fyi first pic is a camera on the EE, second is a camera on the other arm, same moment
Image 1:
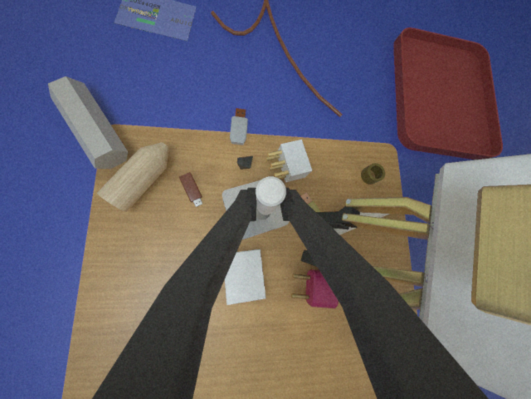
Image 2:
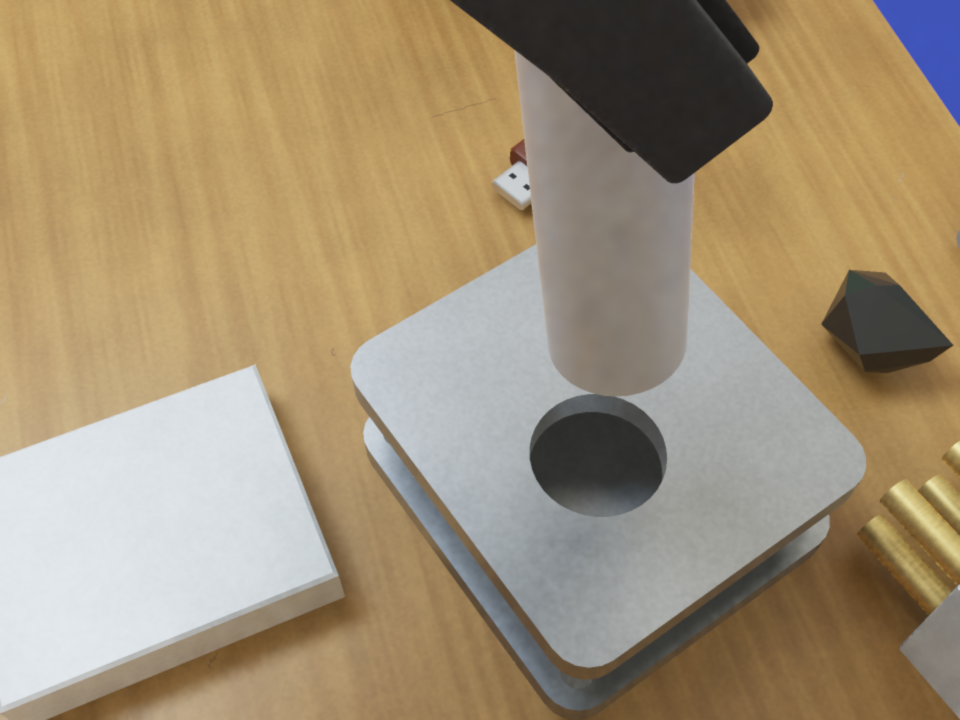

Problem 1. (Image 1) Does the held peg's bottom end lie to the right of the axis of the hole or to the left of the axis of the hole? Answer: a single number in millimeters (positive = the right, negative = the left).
-0.1

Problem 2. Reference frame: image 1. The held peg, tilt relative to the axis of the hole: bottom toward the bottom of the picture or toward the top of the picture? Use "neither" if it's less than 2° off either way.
Up

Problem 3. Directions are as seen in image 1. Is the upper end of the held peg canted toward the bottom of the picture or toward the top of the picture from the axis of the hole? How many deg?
4° down

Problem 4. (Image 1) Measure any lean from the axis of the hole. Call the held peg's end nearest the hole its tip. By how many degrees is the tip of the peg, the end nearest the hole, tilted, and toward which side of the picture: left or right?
7° to the right

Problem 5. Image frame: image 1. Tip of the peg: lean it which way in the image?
Left
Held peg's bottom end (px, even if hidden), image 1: (266, 205)
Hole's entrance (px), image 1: (262, 210)
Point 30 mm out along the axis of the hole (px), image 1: (266, 205)
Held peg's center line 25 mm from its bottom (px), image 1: (267, 202)
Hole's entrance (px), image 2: (598, 453)
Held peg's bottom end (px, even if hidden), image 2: (617, 346)
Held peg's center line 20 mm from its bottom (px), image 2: (613, 229)
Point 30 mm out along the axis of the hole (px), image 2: (618, 334)
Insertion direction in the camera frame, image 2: [0.01, 0.52, 0.85]
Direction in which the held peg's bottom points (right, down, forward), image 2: [0.11, 0.59, 0.80]
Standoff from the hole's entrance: 27.3 mm
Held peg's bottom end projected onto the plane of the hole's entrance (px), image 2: (598, 453)
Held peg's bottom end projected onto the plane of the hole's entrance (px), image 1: (261, 210)
